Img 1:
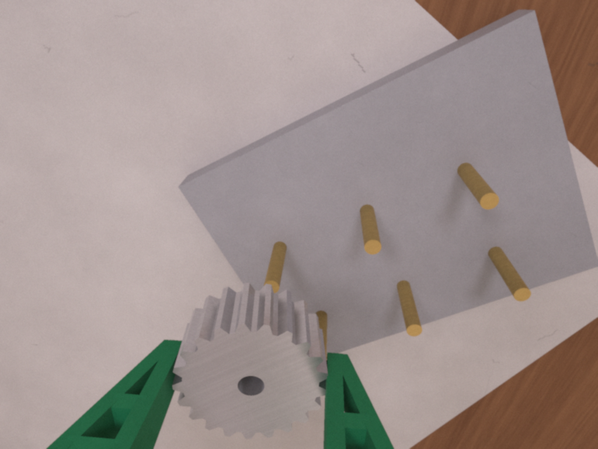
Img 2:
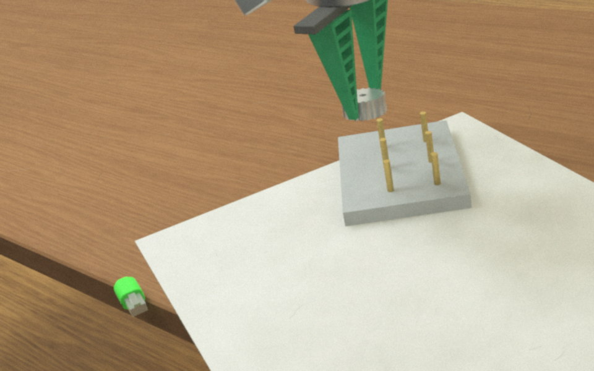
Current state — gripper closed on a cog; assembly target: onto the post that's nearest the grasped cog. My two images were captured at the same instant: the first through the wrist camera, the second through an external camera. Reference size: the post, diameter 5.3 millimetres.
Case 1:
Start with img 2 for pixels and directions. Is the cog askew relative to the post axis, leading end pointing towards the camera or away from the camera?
Towards
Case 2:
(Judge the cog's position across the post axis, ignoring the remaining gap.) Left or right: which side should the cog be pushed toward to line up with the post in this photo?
right
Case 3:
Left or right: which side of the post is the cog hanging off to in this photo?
left
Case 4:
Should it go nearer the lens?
Yes
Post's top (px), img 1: (271, 287)
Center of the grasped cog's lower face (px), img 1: (254, 340)
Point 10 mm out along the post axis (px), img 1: (267, 305)
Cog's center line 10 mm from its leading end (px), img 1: (252, 370)
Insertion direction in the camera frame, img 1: [0.07, -0.46, 0.89]
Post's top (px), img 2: (386, 161)
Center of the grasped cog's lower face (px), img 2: (365, 113)
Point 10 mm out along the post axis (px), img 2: (384, 149)
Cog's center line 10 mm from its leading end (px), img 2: (363, 100)
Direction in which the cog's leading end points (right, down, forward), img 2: [0.15, 0.90, 0.40]
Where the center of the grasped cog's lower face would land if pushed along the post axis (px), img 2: (372, 158)
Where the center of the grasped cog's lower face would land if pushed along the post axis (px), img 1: (274, 255)
